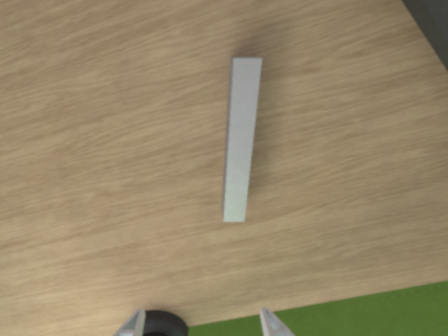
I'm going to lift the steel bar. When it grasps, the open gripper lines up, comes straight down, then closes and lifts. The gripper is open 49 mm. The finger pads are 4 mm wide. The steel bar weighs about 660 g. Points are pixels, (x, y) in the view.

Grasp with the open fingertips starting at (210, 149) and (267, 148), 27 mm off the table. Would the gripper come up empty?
No
